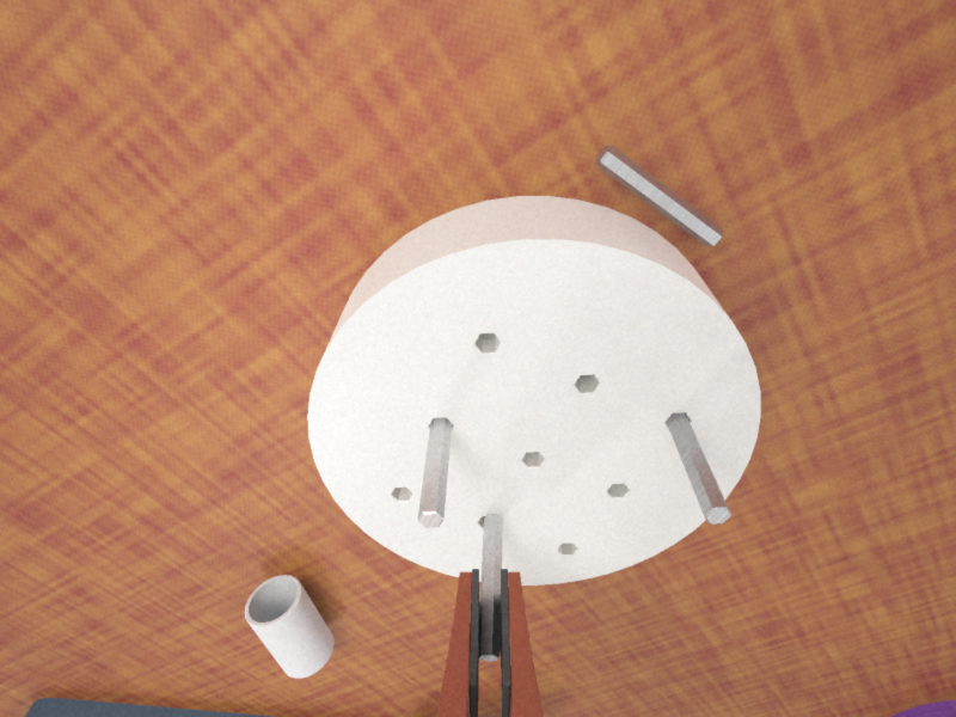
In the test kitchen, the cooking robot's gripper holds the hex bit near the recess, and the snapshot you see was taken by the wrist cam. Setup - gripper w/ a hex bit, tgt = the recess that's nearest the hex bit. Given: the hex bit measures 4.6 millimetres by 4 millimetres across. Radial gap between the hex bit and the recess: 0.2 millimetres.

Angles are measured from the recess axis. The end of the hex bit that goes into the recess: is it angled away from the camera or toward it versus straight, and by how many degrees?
Toward the camera, 11.6°

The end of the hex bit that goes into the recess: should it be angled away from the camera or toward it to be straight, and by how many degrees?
Away from the camera, 11.6°

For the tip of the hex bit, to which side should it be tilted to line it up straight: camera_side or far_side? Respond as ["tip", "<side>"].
["tip", "far_side"]

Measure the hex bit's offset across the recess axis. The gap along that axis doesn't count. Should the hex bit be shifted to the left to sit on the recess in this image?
Yes

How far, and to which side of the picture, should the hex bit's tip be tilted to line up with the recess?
2.0° to the left

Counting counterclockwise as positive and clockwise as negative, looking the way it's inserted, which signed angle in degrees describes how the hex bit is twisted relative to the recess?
9.9°

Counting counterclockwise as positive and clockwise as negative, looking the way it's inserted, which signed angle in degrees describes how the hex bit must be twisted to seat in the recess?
-9.9°

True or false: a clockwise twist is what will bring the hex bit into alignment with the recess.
True

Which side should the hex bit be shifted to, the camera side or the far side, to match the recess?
The far side, 2.6 mm.

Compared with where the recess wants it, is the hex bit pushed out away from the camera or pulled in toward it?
Pulled in
